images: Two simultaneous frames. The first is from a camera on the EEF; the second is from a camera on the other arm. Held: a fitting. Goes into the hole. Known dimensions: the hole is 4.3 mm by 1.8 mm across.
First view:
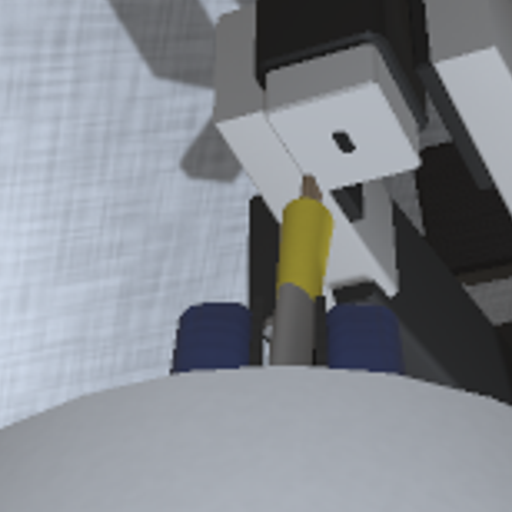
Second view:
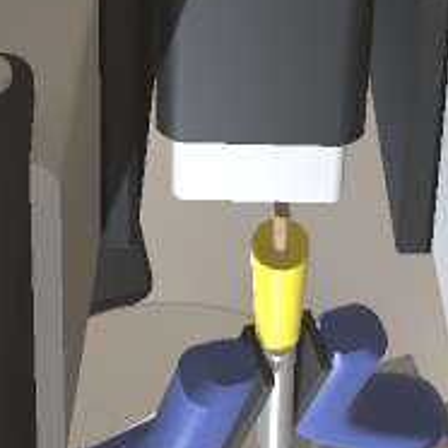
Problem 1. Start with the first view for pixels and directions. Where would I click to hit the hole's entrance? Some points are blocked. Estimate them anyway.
(343, 142)

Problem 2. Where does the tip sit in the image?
(312, 185)

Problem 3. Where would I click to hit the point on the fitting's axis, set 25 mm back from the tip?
(291, 350)

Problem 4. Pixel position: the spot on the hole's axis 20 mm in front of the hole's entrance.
(347, 276)

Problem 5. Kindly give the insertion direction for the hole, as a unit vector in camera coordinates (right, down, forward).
[0.00, -0.70, 0.72]

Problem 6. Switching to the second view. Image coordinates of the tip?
(281, 202)

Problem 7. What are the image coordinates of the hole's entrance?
(256, 147)

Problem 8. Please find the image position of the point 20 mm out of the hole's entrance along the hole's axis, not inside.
(249, 319)

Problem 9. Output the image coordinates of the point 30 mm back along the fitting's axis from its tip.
(275, 397)

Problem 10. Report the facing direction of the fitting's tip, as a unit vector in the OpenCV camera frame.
[0.01, -0.80, -0.59]

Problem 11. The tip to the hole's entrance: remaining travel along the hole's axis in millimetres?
9 mm

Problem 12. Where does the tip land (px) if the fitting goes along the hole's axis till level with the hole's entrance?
(285, 126)

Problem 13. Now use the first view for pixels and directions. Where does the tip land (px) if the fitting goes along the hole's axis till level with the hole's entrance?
(312, 129)

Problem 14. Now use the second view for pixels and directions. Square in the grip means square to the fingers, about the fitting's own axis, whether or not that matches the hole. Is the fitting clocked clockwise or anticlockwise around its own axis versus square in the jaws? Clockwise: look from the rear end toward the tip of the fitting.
anticlockwise

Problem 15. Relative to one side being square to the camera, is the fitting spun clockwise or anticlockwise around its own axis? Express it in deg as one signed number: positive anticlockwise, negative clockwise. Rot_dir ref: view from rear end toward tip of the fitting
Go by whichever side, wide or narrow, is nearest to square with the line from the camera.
-3.0

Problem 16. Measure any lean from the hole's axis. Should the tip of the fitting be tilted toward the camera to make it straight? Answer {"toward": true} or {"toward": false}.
{"toward": false}

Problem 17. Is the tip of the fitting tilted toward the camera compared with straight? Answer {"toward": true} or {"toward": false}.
{"toward": true}

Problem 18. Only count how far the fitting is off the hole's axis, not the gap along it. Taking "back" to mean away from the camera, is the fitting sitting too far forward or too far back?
too far back

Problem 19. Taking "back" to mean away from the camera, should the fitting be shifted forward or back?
forward

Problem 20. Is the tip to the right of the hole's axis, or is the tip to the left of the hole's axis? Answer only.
right

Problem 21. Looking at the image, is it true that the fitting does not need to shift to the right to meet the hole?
Yes
